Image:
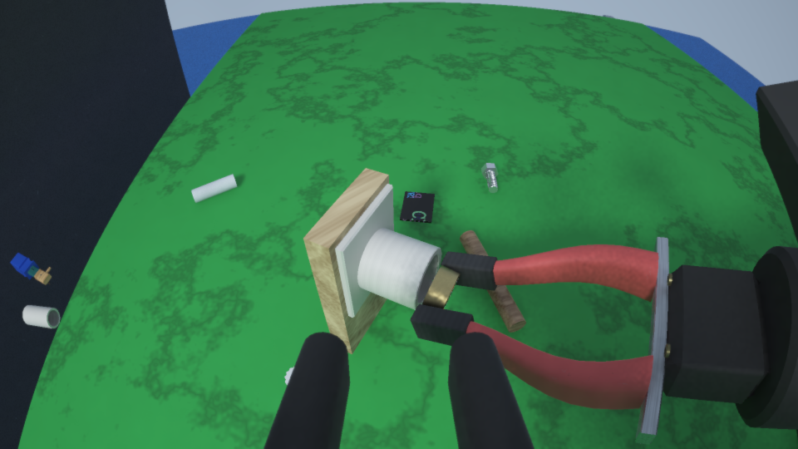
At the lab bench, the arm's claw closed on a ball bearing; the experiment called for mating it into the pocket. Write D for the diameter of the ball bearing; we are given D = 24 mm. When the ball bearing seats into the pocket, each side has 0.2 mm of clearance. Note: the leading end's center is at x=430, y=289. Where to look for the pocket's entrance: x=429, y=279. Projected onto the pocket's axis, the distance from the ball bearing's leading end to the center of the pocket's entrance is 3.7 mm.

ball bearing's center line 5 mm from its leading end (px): x=440, y=293
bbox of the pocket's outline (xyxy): [418, 255, 439, 303]
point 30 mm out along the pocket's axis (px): x=488, y=301
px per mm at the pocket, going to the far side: 0.4
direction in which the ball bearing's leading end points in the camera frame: [-0.89, -0.41, 0.20]
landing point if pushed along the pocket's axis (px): x=423, y=286
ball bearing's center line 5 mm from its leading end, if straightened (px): x=441, y=292
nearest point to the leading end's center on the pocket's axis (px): x=436, y=282

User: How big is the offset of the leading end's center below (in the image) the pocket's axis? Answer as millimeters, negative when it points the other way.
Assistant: 4

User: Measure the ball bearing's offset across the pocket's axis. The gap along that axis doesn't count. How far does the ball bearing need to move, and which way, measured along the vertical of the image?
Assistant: 4 mm toward the top

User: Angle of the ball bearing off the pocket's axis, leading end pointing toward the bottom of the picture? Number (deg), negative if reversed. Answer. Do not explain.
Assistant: -5

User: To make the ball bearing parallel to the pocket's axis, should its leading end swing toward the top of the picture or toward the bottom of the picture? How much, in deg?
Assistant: down, 5°

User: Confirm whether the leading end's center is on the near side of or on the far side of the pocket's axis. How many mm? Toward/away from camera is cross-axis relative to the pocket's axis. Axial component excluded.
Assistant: Can't tell exactly from this view: probably between 13 mm to the near side and 2 mm to the near side. I'd look again from closer, or from another side.

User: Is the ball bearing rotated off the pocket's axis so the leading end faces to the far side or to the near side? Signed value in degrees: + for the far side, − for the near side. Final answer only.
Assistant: -7

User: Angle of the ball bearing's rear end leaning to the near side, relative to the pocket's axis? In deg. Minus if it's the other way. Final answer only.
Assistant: -7
